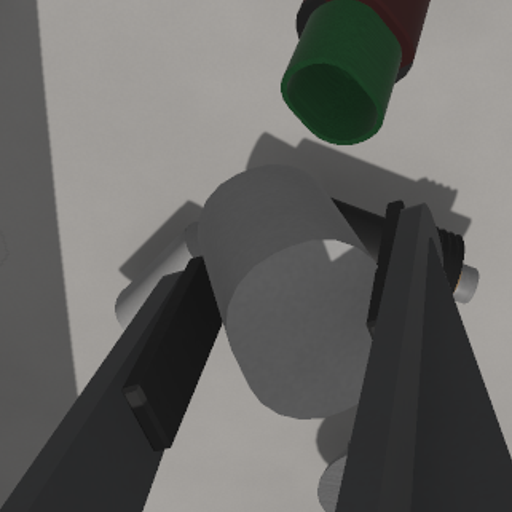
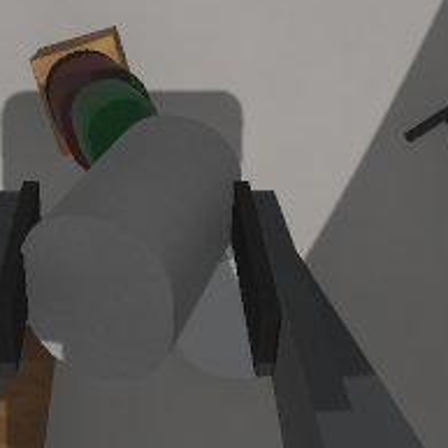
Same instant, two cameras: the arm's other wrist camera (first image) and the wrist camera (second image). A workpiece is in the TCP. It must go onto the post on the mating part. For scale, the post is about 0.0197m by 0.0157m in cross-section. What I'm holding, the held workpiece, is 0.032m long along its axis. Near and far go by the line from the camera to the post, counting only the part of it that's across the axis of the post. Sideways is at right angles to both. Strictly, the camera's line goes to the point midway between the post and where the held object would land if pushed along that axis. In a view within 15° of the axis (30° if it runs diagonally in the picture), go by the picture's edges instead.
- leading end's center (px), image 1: (273, 240)
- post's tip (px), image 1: (332, 103)
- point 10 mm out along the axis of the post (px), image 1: (319, 137)
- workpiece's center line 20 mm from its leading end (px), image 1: (298, 292)
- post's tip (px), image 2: (126, 142)
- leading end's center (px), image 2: (177, 187)
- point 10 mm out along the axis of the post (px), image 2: (136, 154)
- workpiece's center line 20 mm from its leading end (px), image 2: (130, 253)
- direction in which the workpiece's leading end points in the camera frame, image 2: [0.37, -0.34, 0.86]
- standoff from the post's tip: 34.7 mm
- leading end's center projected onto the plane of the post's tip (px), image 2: (135, 141)
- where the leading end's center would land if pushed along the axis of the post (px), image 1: (323, 105)

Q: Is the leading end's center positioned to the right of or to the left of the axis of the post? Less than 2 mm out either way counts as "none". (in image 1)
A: none

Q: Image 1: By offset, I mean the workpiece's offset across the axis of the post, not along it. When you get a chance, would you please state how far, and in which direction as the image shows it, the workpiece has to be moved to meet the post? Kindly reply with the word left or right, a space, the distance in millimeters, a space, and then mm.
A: right 1.3 mm

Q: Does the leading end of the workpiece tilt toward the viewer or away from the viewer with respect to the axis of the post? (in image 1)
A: away

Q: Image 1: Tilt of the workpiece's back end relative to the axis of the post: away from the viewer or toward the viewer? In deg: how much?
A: toward, 30.7°

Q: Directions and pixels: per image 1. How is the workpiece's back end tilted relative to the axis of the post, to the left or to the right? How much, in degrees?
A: right, 16.7°

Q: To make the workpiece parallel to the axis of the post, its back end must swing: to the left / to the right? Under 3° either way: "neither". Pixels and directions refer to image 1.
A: left

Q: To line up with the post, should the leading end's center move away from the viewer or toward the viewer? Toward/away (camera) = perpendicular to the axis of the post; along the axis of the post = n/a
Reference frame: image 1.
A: toward

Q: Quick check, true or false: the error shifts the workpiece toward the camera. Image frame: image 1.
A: False

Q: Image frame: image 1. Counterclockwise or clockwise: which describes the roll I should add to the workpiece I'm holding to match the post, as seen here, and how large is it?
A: Counterclockwise, 18.3°.
